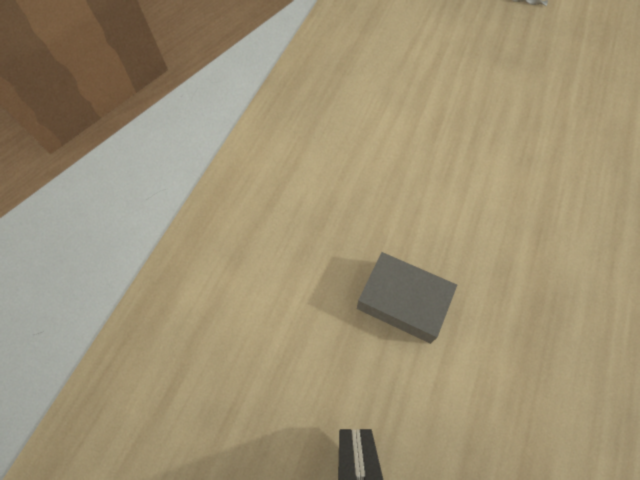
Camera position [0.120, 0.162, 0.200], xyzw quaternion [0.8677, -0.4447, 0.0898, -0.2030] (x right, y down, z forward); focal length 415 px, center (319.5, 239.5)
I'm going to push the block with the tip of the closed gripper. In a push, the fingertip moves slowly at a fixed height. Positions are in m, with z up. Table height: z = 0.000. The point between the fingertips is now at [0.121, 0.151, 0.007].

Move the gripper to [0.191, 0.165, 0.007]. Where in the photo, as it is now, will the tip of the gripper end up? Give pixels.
[411, 302]

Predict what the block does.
It slides, and turns counterclockwise by about 25° (seen from above).
